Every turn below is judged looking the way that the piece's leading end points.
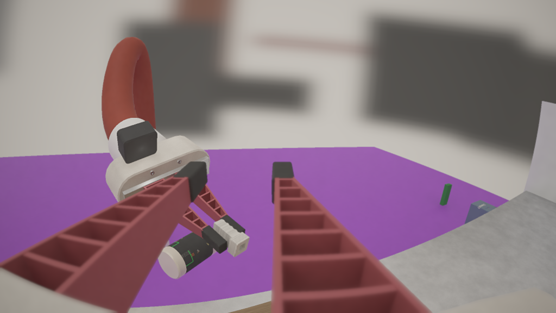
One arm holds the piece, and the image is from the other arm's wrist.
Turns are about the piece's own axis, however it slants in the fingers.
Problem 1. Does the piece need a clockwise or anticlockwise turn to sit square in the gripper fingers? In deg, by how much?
clockwise, 12°
